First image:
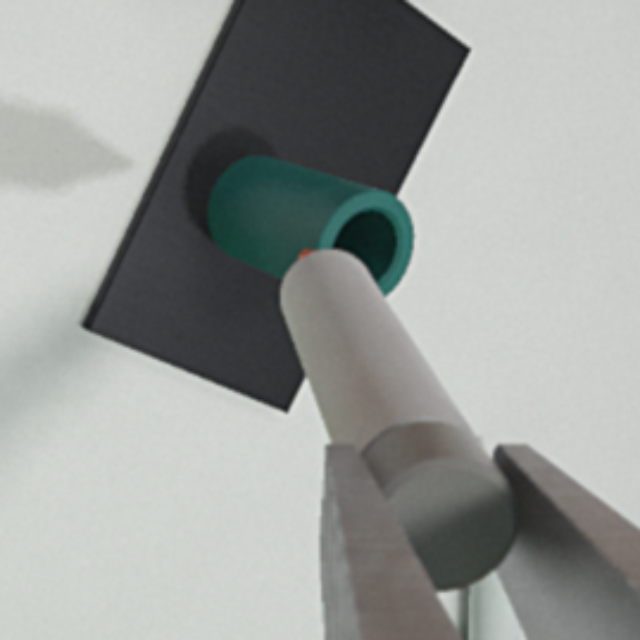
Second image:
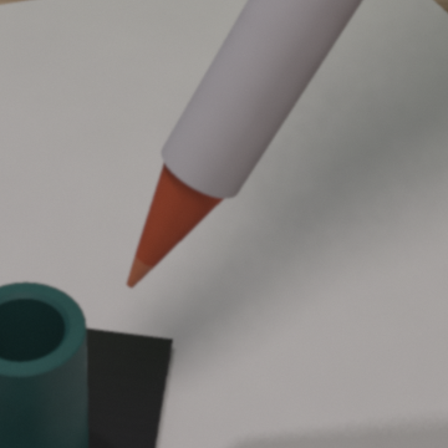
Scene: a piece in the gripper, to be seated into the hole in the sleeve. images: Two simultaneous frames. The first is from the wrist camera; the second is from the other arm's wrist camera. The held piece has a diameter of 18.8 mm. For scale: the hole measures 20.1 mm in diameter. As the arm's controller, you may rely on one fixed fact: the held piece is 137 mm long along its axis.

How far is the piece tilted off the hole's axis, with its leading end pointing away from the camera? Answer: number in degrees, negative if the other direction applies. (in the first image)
25.1
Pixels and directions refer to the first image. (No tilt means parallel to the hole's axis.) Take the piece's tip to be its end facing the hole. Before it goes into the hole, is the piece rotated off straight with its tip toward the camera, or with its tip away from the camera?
It's rotated with its tip away from the camera.
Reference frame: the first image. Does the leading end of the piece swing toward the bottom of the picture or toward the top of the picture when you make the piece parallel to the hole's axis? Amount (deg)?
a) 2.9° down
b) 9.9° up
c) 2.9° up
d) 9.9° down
d
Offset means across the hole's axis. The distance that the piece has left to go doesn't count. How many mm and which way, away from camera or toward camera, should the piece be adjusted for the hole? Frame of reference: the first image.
24.6 mm away from the camera.
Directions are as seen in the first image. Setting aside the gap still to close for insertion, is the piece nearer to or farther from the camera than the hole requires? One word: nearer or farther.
nearer
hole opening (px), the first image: (367, 251)
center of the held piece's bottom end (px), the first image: (305, 254)
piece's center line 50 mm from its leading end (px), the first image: (338, 319)
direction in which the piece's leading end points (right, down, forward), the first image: [0.00, -0.39, 0.92]
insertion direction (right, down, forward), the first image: [-0.45, -0.36, 0.82]
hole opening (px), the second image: (22, 326)
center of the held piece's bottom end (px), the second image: (129, 285)
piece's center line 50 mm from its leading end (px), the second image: (239, 106)
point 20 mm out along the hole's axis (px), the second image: (17, 264)
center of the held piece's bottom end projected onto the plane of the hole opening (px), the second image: (129, 313)
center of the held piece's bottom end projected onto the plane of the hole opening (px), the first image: (283, 244)
